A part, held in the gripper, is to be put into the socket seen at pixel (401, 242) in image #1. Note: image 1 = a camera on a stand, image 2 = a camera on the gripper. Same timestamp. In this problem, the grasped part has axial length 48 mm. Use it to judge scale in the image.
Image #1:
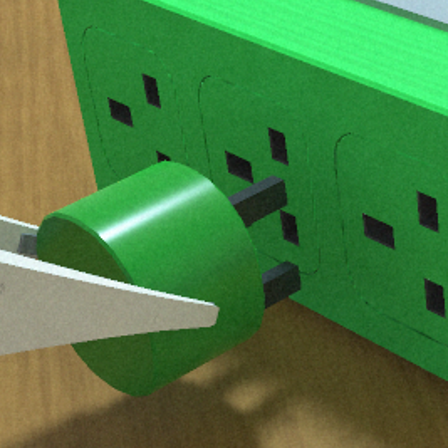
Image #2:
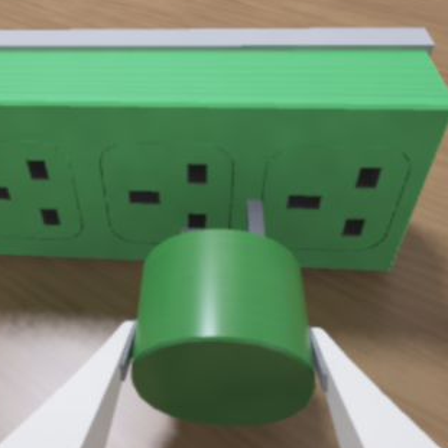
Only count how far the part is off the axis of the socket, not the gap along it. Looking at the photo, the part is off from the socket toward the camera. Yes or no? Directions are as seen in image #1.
No
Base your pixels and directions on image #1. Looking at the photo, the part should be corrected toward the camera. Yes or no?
Yes
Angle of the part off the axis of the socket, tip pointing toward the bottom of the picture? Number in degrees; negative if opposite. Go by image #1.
0
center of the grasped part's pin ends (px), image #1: (262, 220)
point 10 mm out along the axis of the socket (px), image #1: (368, 260)
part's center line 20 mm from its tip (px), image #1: (194, 255)
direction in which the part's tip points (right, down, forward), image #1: [0.73, -0.44, 0.53]
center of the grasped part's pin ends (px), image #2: (220, 231)
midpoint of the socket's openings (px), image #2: (328, 203)
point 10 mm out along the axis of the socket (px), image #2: (333, 227)
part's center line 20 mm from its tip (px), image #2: (220, 288)
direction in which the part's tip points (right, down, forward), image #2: [0.10, -0.66, 0.74]
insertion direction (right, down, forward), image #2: [0.10, -0.66, 0.74]
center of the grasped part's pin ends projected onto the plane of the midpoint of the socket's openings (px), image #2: (220, 201)
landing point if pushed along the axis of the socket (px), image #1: (304, 199)
